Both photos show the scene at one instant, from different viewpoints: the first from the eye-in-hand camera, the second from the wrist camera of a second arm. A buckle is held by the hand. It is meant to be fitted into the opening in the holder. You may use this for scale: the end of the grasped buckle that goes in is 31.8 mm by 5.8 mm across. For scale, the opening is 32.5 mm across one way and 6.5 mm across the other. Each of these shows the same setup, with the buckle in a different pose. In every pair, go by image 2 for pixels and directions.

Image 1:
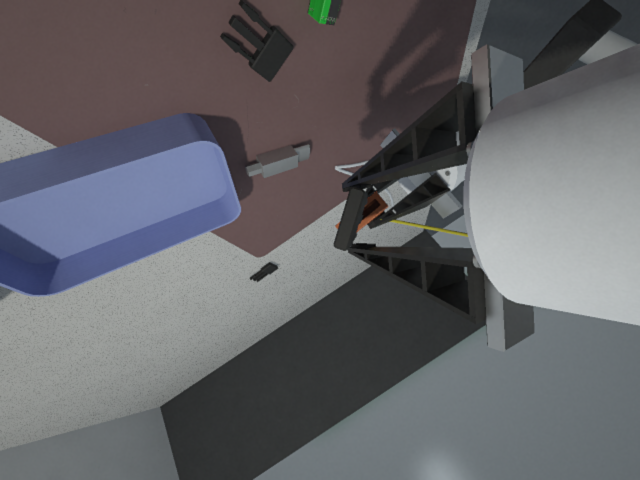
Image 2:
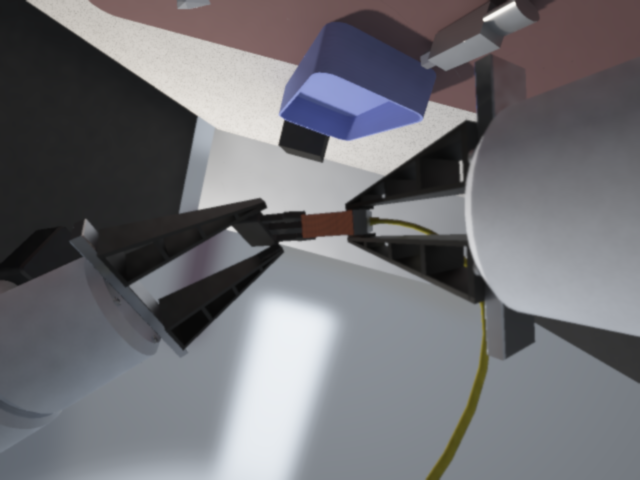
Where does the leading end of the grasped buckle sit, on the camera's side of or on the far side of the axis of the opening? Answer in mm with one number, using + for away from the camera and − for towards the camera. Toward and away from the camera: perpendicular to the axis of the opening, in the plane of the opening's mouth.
2.3
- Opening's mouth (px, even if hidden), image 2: [311, 225]
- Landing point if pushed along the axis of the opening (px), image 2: [312, 225]

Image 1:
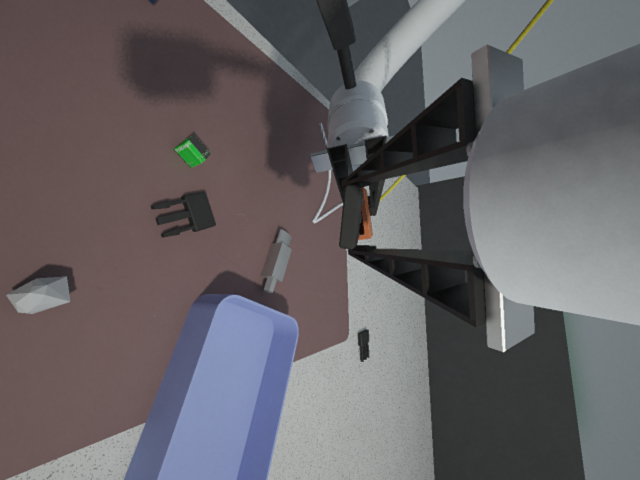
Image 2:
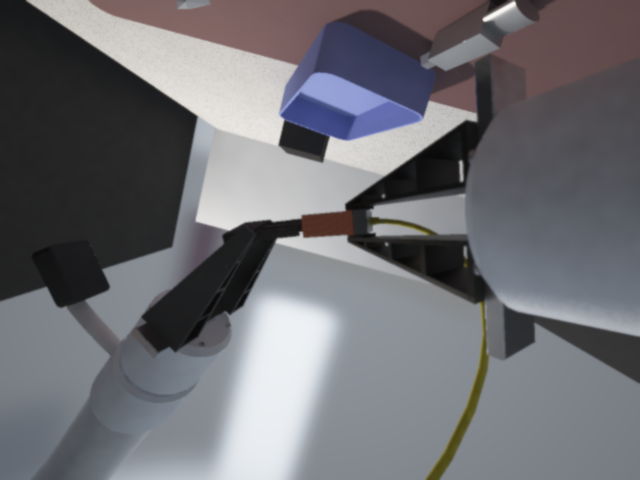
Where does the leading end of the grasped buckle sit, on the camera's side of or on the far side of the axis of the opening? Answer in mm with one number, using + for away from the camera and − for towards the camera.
3.1
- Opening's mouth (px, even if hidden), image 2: [311, 225]
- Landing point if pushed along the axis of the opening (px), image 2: [312, 225]

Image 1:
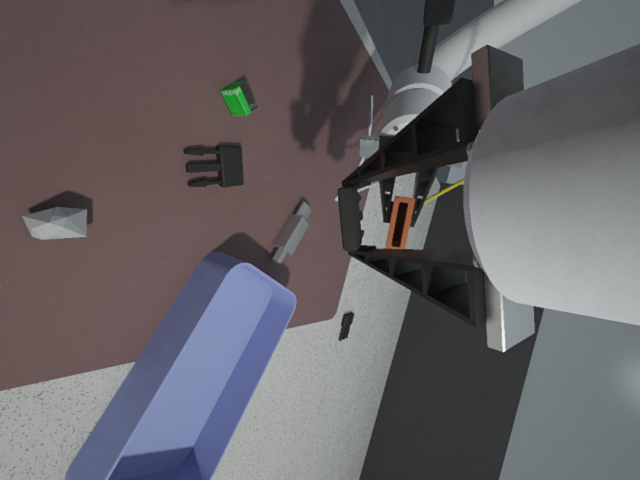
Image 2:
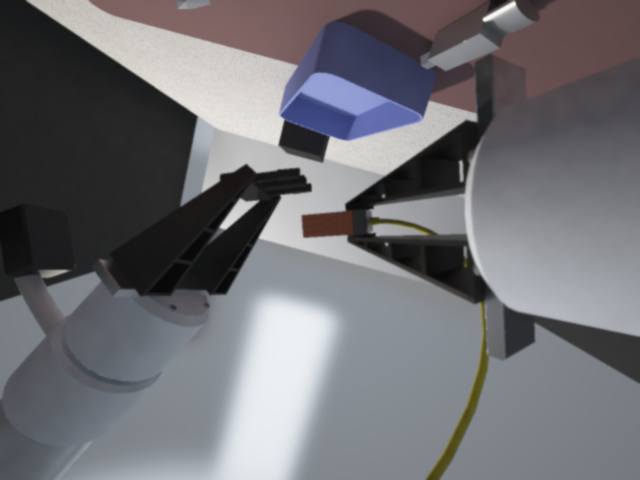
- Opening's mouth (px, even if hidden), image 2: [311, 225]
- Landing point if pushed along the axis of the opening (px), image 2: [306, 180]
